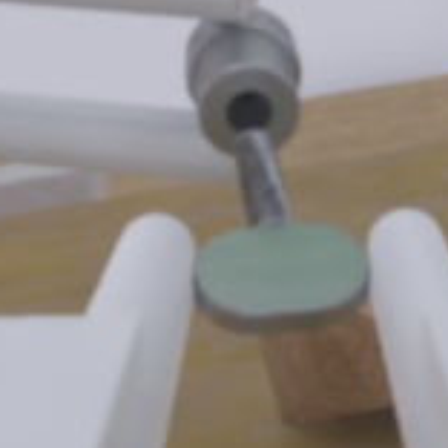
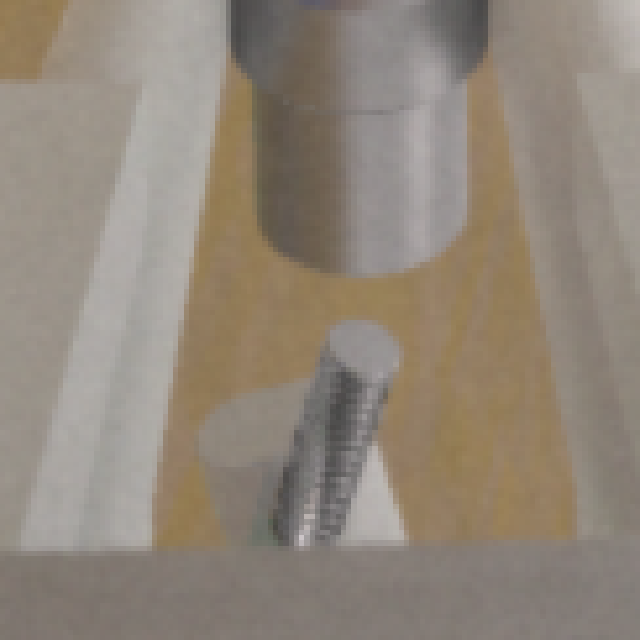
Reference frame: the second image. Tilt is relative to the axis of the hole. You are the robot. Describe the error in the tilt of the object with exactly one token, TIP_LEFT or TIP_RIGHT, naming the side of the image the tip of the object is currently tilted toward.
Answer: TIP_RIGHT
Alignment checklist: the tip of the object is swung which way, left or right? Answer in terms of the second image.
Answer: right
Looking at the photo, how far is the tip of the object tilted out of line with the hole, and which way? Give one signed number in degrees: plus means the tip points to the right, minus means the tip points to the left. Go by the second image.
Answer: 15°
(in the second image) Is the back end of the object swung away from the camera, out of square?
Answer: Yes
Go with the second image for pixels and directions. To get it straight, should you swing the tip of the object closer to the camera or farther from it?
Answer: farther
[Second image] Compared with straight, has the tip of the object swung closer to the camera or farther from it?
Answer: closer
